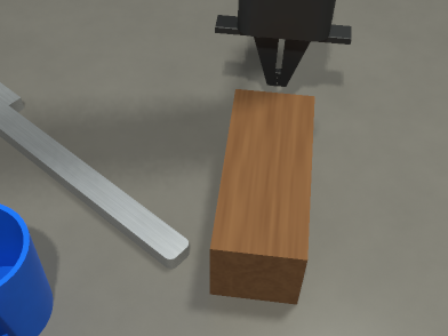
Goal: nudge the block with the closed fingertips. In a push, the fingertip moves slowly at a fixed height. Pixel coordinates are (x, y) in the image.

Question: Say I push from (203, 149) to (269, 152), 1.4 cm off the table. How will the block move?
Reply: It slides, and turns clockwise by about 30° (seen from above).
